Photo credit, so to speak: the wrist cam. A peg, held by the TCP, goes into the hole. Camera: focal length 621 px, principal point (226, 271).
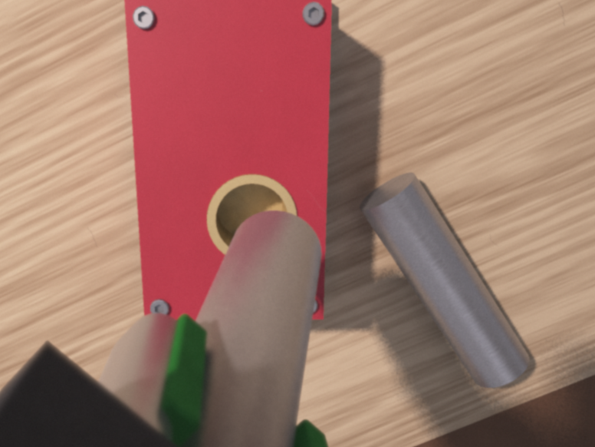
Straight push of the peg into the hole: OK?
Not yet. Swing the peg's tail end 11 degrees right and 11 degrees toward the top of the picture, pivoting on its leading end. Shift the peg 0.0045 m left and 0.0007 m toward the bottom of the picture. Then slide it straight in.
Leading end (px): (275, 252)
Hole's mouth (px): (251, 219)
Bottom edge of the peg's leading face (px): (276, 291)
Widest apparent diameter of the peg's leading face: 90 px
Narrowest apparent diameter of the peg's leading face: 80 px
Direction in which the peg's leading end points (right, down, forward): [0.20, -0.47, 0.86]
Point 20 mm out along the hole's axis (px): (254, 234)
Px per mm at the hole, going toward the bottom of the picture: 3.1
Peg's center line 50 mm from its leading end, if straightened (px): (297, 325)
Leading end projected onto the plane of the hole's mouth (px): (265, 217)
